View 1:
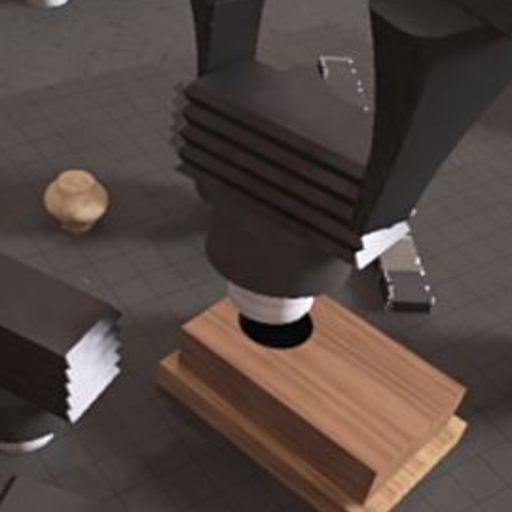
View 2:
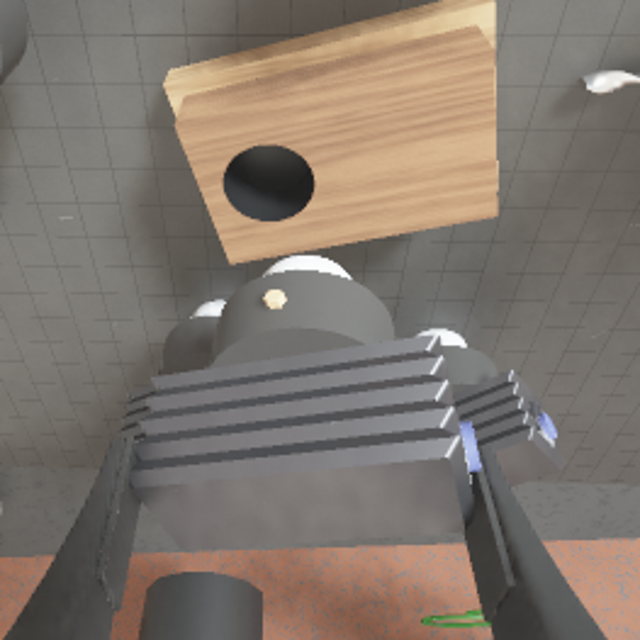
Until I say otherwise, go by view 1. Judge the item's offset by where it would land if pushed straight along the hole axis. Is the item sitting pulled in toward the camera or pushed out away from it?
Pulled in toward the camera, 17.4 mm.
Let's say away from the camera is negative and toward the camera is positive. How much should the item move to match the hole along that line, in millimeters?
-17.4 mm
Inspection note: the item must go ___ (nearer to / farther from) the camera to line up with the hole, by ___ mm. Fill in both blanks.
Farther from, 17.4 mm
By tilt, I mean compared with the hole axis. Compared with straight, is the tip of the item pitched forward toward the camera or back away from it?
The tip is pitched forward toward the camera.
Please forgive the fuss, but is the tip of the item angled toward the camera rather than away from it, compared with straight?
Yes
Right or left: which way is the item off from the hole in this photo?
It's off to the left.
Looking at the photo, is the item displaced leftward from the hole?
Yes
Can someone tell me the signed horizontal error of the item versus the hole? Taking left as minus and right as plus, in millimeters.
-3.6 mm
